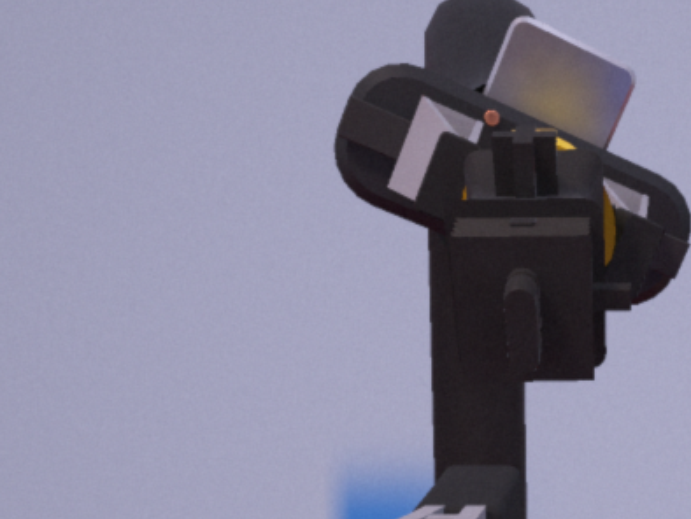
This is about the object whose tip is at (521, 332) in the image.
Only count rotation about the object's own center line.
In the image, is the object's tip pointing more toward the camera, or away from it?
toward

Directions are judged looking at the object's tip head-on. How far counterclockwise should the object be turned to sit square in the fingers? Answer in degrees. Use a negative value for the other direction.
-25

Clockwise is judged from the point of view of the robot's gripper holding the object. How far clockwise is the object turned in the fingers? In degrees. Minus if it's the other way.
25

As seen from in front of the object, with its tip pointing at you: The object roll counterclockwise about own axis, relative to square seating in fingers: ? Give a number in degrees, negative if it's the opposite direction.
25

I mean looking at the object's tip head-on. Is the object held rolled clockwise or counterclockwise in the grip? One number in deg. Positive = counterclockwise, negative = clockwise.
25
